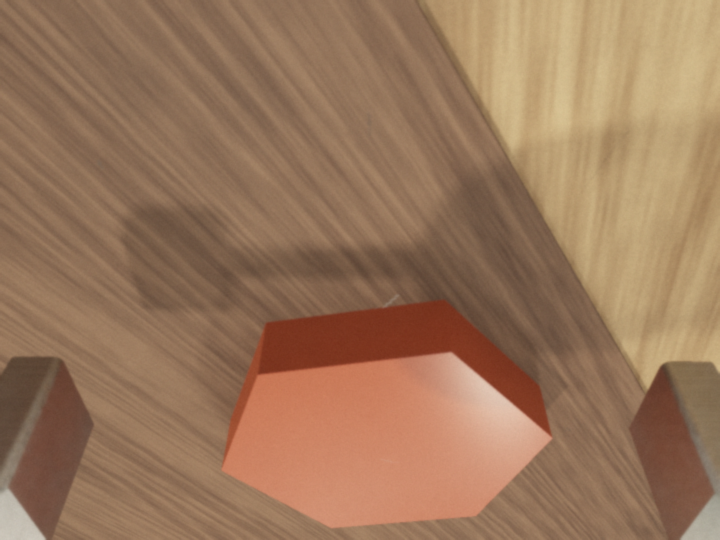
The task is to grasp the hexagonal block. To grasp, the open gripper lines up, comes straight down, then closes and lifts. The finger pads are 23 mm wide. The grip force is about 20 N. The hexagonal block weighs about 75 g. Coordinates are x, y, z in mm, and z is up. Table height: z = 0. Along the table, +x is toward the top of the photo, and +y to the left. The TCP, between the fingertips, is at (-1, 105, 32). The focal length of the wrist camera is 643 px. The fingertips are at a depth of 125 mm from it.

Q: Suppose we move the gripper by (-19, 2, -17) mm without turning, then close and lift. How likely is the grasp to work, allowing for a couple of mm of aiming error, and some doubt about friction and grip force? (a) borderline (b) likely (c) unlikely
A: a
